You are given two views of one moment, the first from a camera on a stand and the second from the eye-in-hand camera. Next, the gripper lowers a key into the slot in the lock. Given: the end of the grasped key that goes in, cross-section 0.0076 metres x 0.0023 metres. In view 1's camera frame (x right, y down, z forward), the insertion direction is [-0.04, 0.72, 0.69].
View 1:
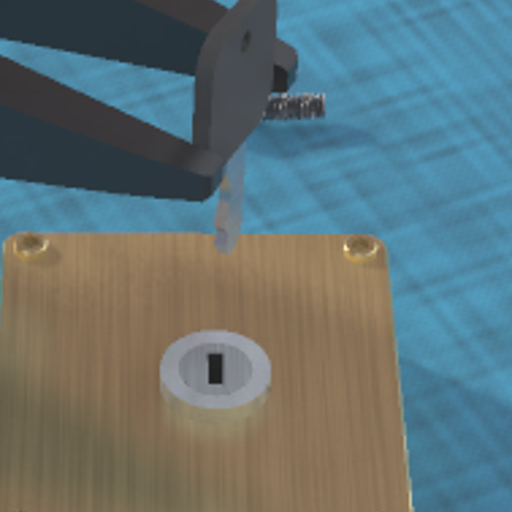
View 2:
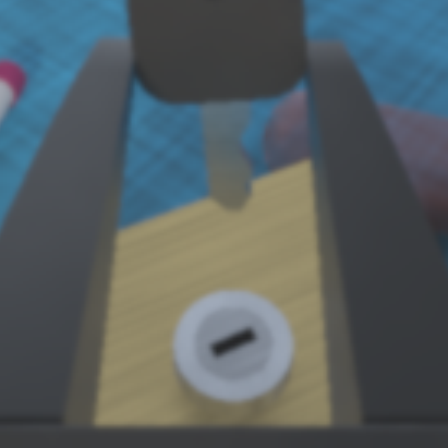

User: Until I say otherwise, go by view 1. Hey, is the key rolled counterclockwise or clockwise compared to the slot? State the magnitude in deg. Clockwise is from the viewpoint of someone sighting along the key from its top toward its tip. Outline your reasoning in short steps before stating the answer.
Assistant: Across its tip, its midline runs from [220, 248] to [231, 252]
Matched to the slot, that would run from [219, 250] to [232, 250]
So it's rolled about 26° clockwise
So: 26 degrees clockwise

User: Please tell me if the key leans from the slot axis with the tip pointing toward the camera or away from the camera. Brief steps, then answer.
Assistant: If it were straight, the key would be seen about 48° from end-on
It's seen about 53° from end-on
Its top leans 53 - 48 = 5° away from the camera, so its tip points toward the camera
So: Toward

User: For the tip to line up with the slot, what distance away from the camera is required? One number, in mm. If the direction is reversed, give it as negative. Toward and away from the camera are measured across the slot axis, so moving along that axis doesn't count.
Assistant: -0.1
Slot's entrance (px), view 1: [215, 369]
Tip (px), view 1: [225, 250]
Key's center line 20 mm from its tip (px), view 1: [230, 155]
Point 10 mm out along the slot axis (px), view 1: [217, 329]
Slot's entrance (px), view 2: [233, 342]
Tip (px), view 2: [234, 205]
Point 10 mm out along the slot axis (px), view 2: [234, 298]
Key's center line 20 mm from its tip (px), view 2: [225, 107]
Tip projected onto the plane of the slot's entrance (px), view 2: [230, 337]
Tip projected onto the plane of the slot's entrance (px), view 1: [221, 368]
